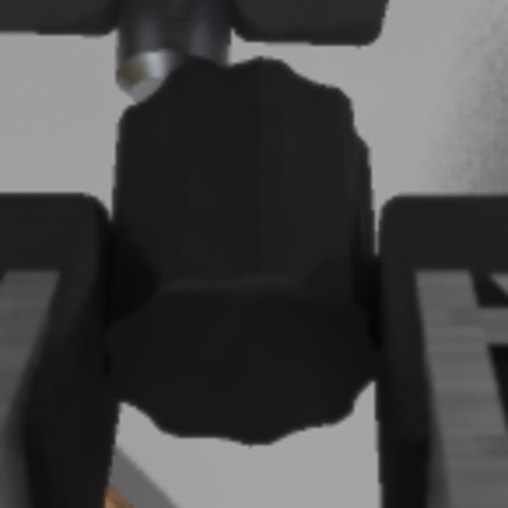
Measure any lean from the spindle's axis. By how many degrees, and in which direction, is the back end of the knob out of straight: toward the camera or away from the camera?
18°, toward the camera
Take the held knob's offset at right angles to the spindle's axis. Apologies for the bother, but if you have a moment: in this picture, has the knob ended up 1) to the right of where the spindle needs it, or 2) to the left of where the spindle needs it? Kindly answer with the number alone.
1
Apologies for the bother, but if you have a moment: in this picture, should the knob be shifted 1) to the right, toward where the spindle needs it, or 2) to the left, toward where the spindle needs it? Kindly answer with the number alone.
2
